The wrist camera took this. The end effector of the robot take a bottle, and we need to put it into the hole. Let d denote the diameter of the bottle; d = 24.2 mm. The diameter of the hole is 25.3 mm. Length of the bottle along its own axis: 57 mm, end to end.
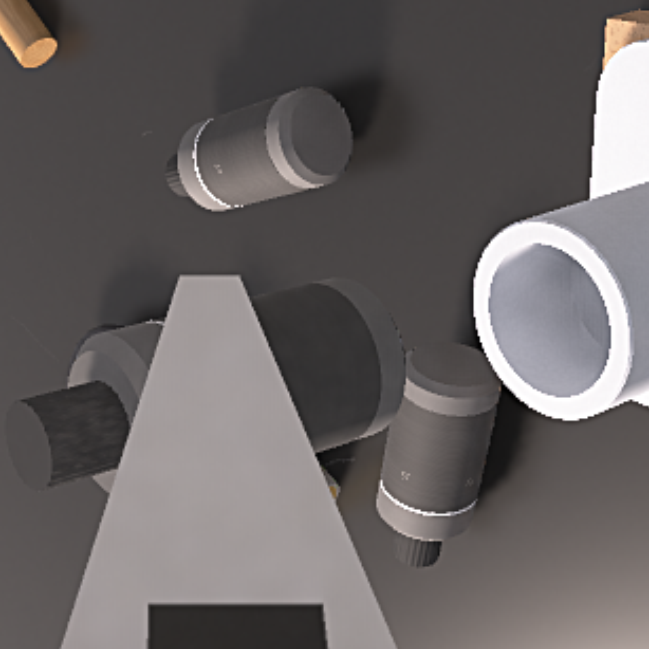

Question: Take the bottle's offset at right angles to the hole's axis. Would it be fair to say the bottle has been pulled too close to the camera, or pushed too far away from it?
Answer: pushed
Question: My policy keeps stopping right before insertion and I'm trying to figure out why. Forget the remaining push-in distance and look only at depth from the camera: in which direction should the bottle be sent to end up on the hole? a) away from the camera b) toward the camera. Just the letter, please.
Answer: b
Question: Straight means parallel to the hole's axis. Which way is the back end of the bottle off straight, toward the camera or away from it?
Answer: Toward the camera, by 3°.
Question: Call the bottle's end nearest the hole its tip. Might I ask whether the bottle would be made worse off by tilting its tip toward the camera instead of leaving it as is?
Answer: No
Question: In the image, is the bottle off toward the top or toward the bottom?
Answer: Top
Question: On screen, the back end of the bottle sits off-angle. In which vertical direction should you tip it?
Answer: Down
